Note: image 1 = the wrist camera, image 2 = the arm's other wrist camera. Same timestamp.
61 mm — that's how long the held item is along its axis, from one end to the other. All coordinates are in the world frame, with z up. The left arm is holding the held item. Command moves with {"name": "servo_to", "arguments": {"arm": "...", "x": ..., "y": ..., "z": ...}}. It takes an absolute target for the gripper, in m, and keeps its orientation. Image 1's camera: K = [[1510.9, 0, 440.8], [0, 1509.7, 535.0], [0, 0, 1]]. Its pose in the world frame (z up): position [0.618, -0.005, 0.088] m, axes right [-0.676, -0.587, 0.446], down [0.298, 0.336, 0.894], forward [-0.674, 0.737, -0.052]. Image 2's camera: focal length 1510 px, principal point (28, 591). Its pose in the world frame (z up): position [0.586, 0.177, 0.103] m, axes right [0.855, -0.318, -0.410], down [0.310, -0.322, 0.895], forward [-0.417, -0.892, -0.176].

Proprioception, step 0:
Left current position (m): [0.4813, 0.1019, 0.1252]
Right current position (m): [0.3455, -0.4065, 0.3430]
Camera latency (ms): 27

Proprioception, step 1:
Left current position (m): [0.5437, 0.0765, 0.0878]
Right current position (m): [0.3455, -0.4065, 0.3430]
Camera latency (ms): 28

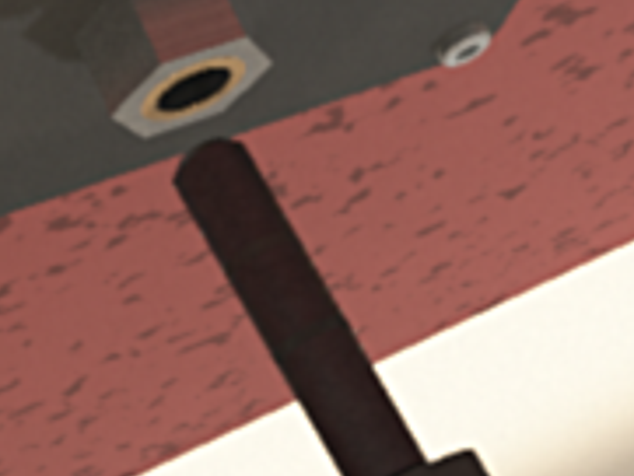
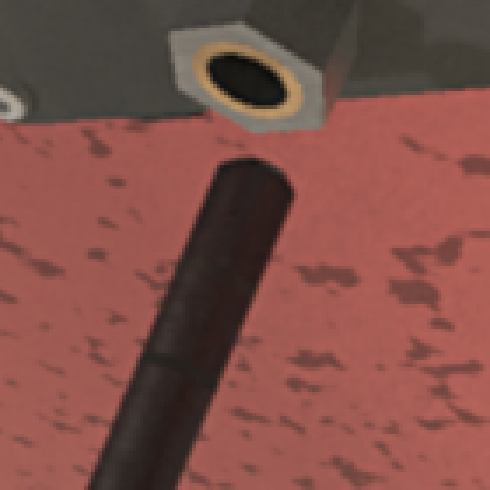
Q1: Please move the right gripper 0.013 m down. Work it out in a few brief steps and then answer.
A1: Now at [0.3455, -0.4065, 0.3430]
Move by [0.0000, 0.0000, -0.0130]
x: 0.3455 + 0.0000 = 0.3455
y: -0.4065 + 0.0000 = -0.4065
z: 0.3430 - 0.0130 = 0.3300
Answer: {"name": "servo_to", "arguments": {"arm": "right", "x": 0.3455, "y": -0.4065, "z": 0.3300}}
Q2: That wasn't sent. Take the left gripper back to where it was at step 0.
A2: {"name": "servo_to", "arguments": {"arm": "left", "x": 0.4813, "y": 0.1019, "z": 0.1252}}
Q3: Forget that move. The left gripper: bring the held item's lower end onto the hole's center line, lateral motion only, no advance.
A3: {"name": "servo_to", "arguments": {"arm": "left", "x": 0.5403, "y": 0.0780, "z": 0.0878}}
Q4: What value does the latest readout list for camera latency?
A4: 28 ms
